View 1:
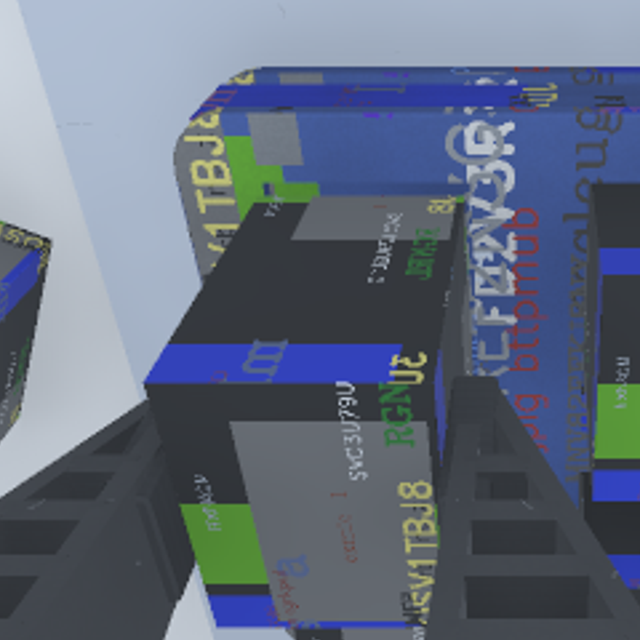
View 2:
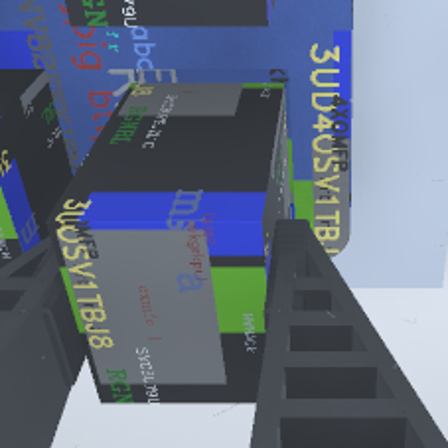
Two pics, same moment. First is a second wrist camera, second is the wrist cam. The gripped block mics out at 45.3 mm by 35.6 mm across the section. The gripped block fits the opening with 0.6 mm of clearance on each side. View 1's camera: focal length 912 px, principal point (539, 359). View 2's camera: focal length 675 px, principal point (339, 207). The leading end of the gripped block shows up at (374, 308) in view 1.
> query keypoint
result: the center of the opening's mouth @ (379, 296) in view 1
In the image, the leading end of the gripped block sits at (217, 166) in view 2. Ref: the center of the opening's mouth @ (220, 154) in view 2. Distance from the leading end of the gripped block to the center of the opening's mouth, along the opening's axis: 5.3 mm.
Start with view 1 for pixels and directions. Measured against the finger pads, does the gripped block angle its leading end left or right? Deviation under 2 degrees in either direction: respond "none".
none

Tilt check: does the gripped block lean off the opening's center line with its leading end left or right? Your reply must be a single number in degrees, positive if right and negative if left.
0

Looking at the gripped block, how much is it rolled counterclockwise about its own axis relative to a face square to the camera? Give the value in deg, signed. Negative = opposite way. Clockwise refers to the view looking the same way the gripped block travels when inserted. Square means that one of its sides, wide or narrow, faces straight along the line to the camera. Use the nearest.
19
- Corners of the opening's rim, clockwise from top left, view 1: (262, 183), (470, 183), (479, 394), (300, 394)
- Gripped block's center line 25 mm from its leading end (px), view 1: (351, 387)
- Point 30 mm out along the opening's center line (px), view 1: (352, 389)
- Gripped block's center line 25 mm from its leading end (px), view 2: (200, 225)
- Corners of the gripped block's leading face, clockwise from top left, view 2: (131, 83), (284, 83), (292, 238), (160, 238)
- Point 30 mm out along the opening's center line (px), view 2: (200, 222)
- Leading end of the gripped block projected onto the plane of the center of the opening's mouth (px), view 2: (220, 156)
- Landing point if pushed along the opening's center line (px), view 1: (378, 293)
